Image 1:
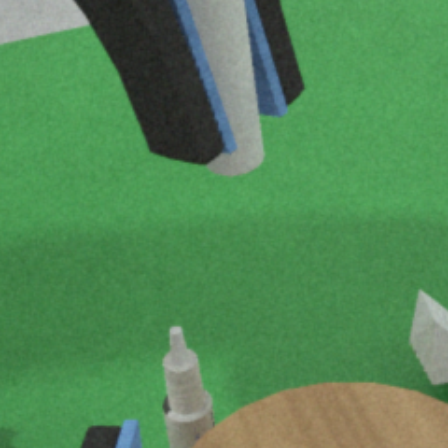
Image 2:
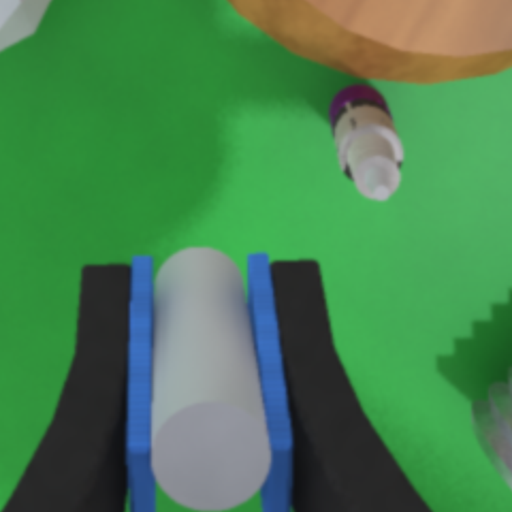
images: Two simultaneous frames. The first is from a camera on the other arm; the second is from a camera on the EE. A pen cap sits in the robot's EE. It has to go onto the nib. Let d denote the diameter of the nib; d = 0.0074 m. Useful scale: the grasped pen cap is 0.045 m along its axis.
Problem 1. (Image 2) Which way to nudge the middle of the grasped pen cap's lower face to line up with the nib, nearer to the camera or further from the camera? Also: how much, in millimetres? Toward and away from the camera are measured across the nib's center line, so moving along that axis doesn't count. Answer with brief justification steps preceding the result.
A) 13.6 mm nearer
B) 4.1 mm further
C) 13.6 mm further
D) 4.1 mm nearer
Image 2: leading end at (199, 288), nib at (381, 193)
Image 1: leading end at (234, 158), nib at (175, 330)
Let g be the gap along the axis, d the offset away from image 2's camera, and s the offset to the right in image 2
s ≈ -25.3 mm
In image 2 it looks 5.6 mm out along the axis: 0.3 g + 0.93 d + 0.21 s = 5.6
In image 1 it looks 30.9 mm out along the axis: 0.74 g + 0.5 d - 0.45 s = 30.9
Solving: g = 23.6 mm, d = 4.1 mm
Answer: D
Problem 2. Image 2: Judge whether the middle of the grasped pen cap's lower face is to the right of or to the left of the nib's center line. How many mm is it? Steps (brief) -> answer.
Leading end at (199, 288), nib at (381, 193)
Gap along the axis ≈ 23.8 mm
Pushed straight on, it lands at (206, 230)
Its miss has a component of 176.8 px to the left
Scale that way ≈ 6.99 px/mm
Offset = 176.8 / 6.99 = 25.3 mm
Answer: 25.3 mm left
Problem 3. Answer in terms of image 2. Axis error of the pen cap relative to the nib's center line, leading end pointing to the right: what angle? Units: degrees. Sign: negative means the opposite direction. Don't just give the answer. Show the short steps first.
Leading end at (199, 288)
30 mm back along its center line: (206, 390)
If it were straight, that would be at (185, 389)
The difference has a component of 20.1 px to the right
At about 9.37 px/mm, that's 20.1 / 9.37 = 2.1 mm
Its back end leans asin(2.1 / 30) = 4° that way, so its leading end points to the left
Answer: -4
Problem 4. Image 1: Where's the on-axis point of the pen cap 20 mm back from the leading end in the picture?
(220, 67)
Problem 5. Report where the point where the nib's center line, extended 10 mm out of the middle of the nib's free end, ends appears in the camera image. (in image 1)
(169, 290)
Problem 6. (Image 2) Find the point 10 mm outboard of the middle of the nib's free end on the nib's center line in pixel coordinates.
(387, 214)
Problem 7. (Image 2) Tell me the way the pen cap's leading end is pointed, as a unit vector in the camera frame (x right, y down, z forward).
[0.00, -0.23, 0.97]
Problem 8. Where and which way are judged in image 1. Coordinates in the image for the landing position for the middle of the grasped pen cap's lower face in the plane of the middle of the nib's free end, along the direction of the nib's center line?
(243, 254)
